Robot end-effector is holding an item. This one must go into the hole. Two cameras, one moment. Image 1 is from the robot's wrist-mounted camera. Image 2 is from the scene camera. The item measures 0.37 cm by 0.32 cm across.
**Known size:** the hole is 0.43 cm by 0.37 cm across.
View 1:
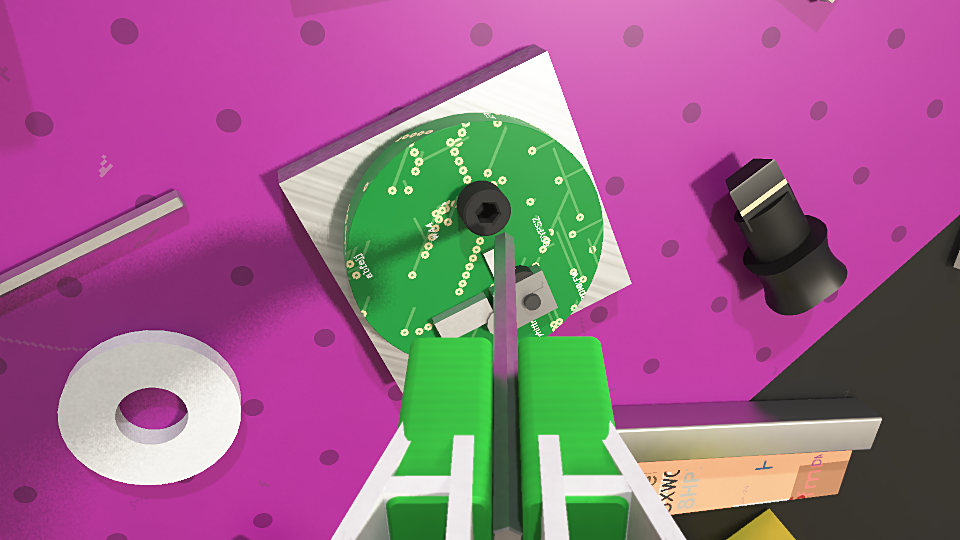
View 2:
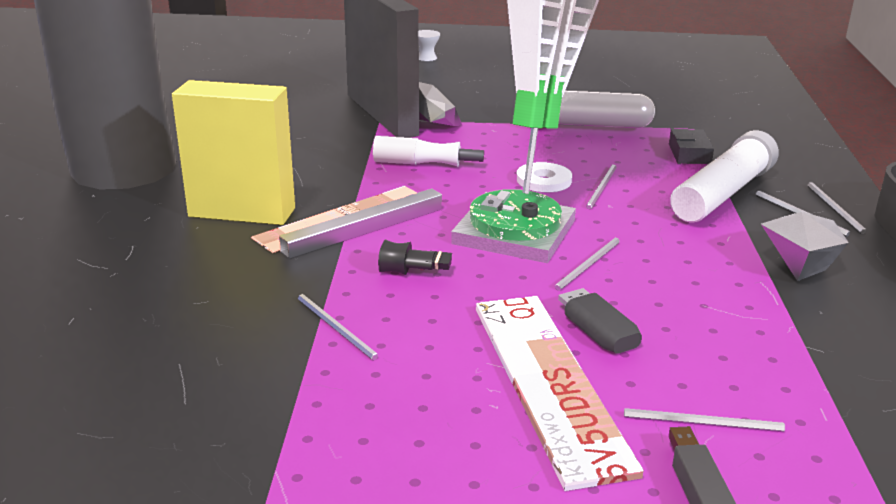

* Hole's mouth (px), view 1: x=487, y=213
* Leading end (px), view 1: x=504, y=240
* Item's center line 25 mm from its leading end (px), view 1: x=505, y=328
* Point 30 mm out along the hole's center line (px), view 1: x=543, y=288
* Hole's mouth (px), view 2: x=530, y=205
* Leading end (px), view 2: x=525, y=193
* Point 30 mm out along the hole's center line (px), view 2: x=533, y=152
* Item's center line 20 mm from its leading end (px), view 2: x=530, y=155
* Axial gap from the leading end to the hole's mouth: 6.4 mm
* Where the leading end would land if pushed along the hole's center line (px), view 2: x=525, y=204
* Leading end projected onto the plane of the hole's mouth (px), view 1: x=493, y=226
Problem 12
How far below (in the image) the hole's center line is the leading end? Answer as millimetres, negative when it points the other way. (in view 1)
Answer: 2.6
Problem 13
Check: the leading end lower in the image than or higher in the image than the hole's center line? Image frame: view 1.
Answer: Lower
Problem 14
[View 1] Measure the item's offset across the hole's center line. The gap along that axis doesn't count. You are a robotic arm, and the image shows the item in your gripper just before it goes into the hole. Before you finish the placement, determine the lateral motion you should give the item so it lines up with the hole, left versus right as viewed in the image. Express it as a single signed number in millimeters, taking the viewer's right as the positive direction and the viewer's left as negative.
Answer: -1.1 mm
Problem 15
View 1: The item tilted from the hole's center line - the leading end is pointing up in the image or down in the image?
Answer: Up
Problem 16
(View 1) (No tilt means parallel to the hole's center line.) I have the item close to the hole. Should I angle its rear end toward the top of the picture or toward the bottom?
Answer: Top
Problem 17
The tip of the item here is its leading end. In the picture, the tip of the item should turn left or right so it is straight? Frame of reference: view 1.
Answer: left
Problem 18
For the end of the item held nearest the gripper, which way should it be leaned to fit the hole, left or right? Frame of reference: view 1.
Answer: right
